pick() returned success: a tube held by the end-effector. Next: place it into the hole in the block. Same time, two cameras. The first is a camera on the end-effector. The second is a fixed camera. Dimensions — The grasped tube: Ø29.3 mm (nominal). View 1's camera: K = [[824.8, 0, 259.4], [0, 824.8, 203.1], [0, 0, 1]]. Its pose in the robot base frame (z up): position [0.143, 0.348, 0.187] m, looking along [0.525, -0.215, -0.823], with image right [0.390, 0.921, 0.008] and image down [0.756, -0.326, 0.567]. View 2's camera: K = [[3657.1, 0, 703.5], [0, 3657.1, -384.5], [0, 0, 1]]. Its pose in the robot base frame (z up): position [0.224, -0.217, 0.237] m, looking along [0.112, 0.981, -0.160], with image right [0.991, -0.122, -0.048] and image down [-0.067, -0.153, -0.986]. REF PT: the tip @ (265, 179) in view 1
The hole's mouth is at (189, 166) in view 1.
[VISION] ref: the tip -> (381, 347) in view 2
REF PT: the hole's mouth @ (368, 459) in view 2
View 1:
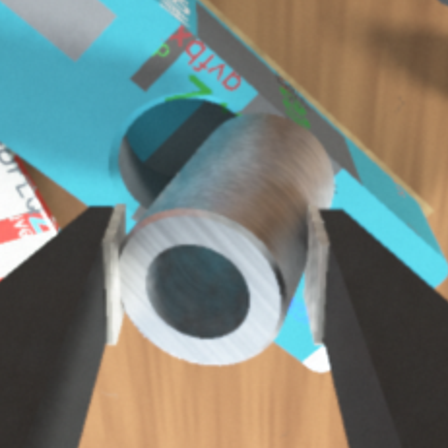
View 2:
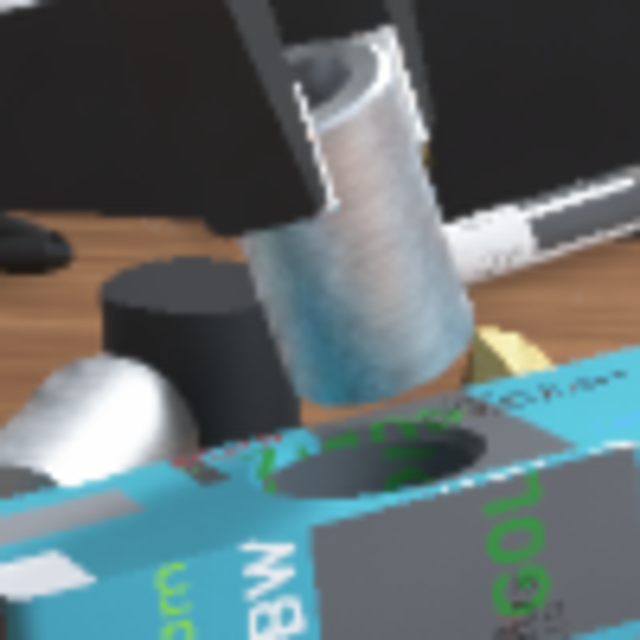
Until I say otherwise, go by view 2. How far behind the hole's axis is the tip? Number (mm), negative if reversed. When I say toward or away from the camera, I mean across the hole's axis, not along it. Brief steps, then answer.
View 2: tip at (381, 347), hole at (368, 459)
View 1: tip at (265, 179), hole at (189, 166)
Let g be the gap along the axis, d the offset away from view 2's camera, and s the offset to the right in view 2
s ≈ 3.8 mm
In view 2 it looks 16.1 mm out along the axis: 0.96 g + 0.28 d = 16.1
In view 1 it looks 15.8 mm across the axis (right is positive): 0.9 d + 0.43 s = 15.8
Solving: g = 12.2 mm, d = 15.7 mm
=> 15.7
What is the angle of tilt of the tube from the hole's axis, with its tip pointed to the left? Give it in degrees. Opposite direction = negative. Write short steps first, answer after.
Tip at (381, 347)
20 mm back along its center line: (343, 236)
If it were straight, that would be at (368, 218)
The difference has a component of 26.6 px to the left
At about 6.71 px/mm, that's 26.6 / 6.71 = 4.0 mm
Its rear end leans asin(4.0 / 20) = 12° that way, so its tip points to the right
=> -12
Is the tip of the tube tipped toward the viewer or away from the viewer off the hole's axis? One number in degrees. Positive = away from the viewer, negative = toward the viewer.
16
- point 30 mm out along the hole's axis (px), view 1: (190, 240)
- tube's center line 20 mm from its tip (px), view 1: (239, 221)
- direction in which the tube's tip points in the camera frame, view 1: [0.24, -0.42, 0.87]
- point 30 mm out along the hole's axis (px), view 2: (347, 259)
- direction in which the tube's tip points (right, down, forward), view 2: [0.26, 0.90, 0.35]
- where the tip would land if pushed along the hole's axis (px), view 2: (390, 426)
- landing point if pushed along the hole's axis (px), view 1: (260, 153)
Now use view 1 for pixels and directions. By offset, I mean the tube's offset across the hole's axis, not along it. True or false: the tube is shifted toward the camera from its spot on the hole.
True
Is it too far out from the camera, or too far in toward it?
Too far in toward the camera, 1.8 mm.
